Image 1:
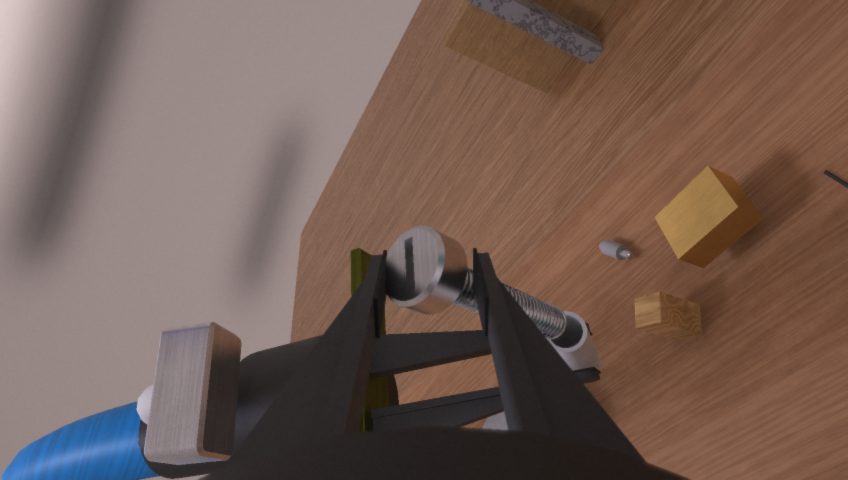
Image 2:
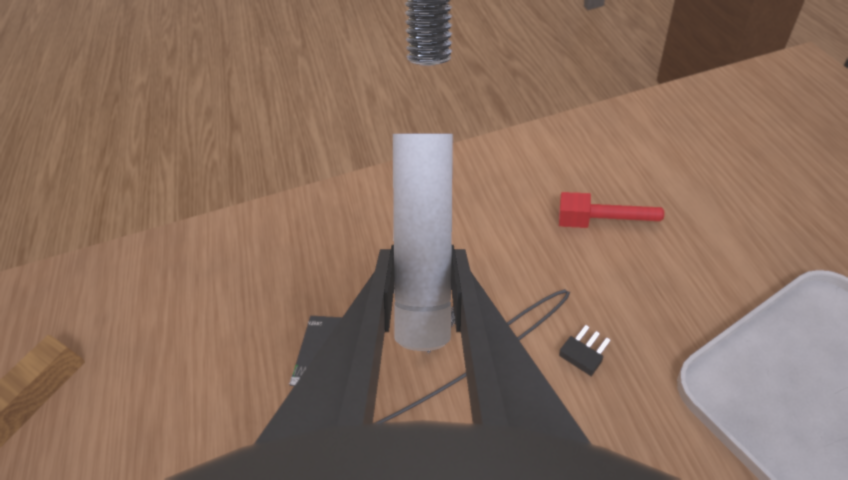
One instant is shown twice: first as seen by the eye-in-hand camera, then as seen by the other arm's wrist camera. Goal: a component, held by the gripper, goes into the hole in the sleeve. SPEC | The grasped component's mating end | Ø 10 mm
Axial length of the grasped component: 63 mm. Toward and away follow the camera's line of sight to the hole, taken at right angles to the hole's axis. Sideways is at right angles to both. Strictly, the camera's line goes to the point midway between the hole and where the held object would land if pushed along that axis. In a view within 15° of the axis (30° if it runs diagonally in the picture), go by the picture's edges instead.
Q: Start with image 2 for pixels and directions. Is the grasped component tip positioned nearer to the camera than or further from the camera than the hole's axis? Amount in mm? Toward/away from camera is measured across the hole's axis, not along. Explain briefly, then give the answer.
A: Image 2: tip at (429, 60), hole at (422, 133)
Image 1: tip at (552, 323), hole at (565, 331)
Let g be the gap along the axis, d the offset away from image 2's camera, and s the offset to the right in image 2
s ≈ 1.4 mm
In image 2 it looks 15.8 mm out along the axis: 1.0 g = 15.8
In image 1 it looks -2.2 mm across the axis (right is positive): 0.95 d - 0.31 s = -2.2
Solving: g = 15.8 mm, d = -1.9 mm
Answer: nearer, 1.9 mm
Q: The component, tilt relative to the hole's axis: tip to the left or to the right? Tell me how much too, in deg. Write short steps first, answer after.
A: Tip at (429, 60)
10 mm back along its center line: (428, 11)
If it were straight, that would be at (429, 12)
The difference has a component of 1.0 px to the left
At about 4.71 px/mm, that's 1.0 / 4.71 = 0.2 mm
Its rear end leans asin(0.2 / 10) = 1° that way, so its tip points to the right
Answer: right, 1°
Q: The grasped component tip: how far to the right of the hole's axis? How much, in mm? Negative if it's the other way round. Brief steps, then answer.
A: Tip at (429, 60), hole at (422, 133)
Gap along the axis ≈ 15.8 mm
Pushed straight in, it lands at (429, 133)
Its miss has a component of 6.4 px to the right
Scale that way ≈ 4.44 px/mm
Offset = 6.4 / 4.44 = 1.4 mm
Answer: 1.4
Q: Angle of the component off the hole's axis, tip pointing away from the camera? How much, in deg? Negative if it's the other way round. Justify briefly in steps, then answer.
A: If it were straight, the component would be seen about 97° from end-on
It's seen about 76° from end-on
Its rear end leans 97 - 76 = 21° nearer to the camera, so its tip points further from the camera
Answer: 21
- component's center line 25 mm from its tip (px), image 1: (505, 303)
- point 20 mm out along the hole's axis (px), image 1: (555, 313)
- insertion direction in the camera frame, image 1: [0.36, 0.40, 0.84]
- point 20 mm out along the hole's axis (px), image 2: (422, 41)
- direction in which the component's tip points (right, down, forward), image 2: [0.02, 0.86, 0.52]
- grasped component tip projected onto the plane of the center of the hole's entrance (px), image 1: (560, 336)
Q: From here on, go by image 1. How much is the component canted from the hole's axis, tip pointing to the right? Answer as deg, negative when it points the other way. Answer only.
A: 19
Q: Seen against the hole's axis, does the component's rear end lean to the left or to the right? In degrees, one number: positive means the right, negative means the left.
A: -19
